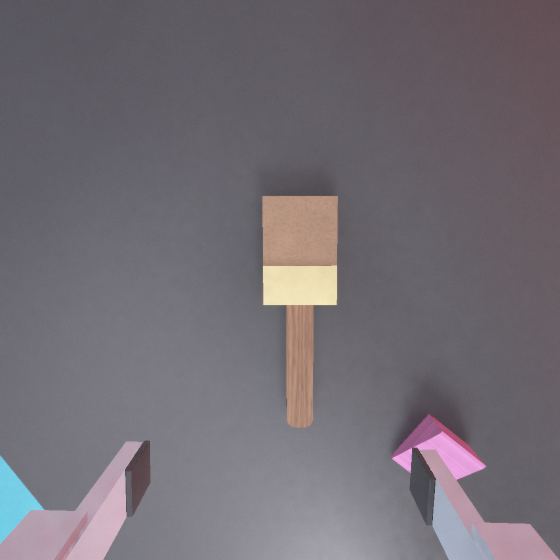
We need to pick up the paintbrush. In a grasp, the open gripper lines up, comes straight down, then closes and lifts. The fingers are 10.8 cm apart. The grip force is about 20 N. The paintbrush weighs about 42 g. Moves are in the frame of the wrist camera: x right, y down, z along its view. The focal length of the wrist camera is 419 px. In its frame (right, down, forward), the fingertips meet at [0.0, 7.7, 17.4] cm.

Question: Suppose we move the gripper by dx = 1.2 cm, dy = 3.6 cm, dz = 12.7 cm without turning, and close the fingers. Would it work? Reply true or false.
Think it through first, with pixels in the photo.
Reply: Open fingertips: [221, 434] and [372, 438]
Their height above the table: 0.2 cm
Way in: clear.
Between the pads: nothing. They close 0.2 cm to the side of it.
Answer: false

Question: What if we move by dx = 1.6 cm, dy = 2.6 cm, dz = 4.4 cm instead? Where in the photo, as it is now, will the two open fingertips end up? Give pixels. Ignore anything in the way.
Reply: [206, 475] and [414, 481]

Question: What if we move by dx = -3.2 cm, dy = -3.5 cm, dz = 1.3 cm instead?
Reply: [87, 370] and [329, 376]

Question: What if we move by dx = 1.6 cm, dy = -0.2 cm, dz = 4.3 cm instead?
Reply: [205, 421] and [415, 427]
